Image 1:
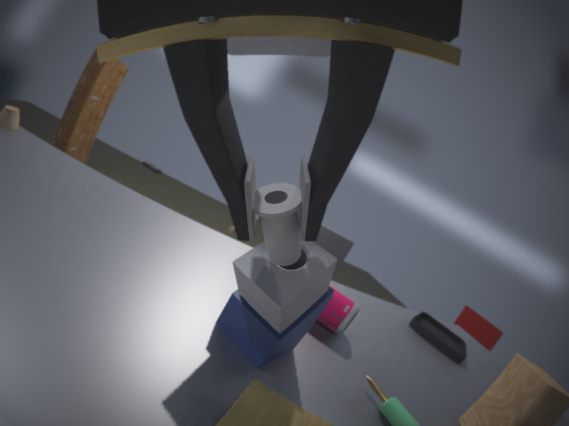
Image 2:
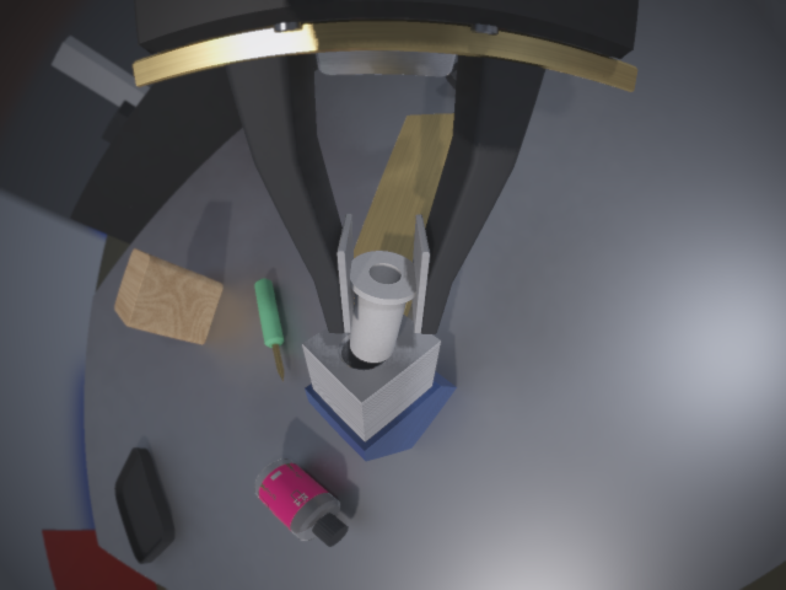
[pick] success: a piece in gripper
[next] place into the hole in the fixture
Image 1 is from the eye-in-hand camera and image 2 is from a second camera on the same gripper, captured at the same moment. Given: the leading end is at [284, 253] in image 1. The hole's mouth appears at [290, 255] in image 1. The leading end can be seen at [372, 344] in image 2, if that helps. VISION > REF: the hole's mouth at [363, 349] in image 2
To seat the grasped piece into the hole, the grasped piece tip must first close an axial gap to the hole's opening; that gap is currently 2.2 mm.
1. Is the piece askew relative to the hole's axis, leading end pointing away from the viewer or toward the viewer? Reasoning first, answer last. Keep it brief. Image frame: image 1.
Leading end at [284, 253]
30 mm back along its center line: [276, 200]
If it were straight, that would be at [286, 202]
The difference has a component of 1.9 px away from the viewer
At about 1.6 px/mm, that's 1.9 / 1.6 = 1.2 mm
Its back end leans asin(1.2 / 30) = 2° that way, so its leading end points toward the viewer
So: toward

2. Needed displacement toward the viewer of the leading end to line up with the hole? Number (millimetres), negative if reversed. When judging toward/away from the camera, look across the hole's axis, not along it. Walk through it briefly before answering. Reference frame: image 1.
Image 1: leading end at [284, 253], hole at [290, 255]
Image 2: leading end at [372, 344], hole at [363, 349]
Let g be the gap along the axis, d the offset away from image 1's camera, and s the offset to the right in image 1
s ≈ -2.9 mm
In image 1 it looks 0.8 mm out along the axis: 0.64 g + 0.77 d + 0.02 s = 0.8
In image 2 it looks 1.7 mm out along the axis: 0.65 g - 0.75 d + 0.12 s = 1.7
Solving: g = 2.3 mm, d = -0.8 mm
So: -0.8

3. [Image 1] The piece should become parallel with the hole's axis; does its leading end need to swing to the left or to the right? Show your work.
Leading end at [284, 253]
30 mm back along its center line: [276, 200]
If it were straight, that would be at [286, 202]
The difference has a component of 10.4 px to the left
At about 2.6 px/mm, that's 10.4 / 2.6 = 4.0 mm
Its back end leans asin(4.0 / 30) = 8° that way, so its leading end points to the right
So: left

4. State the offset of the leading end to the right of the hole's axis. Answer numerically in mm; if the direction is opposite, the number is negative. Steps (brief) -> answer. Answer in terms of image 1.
Leading end at [284, 253], hole at [290, 255]
Gap along the axis ≈ 2.2 mm
Pushed straight in, it lands at [284, 256]
Its miss has a component of 6.2 px to the left
Scale that way ≈ 2.12 px/mm
Offset = 6.2 / 2.12 = 2.9 mm
So: -2.9
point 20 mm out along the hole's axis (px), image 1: [293, 224]
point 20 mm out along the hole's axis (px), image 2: [361, 307]
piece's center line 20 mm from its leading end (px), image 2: [379, 303]
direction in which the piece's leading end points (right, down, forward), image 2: [-0.14, 0.72, 0.68]
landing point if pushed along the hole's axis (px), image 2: [372, 348]
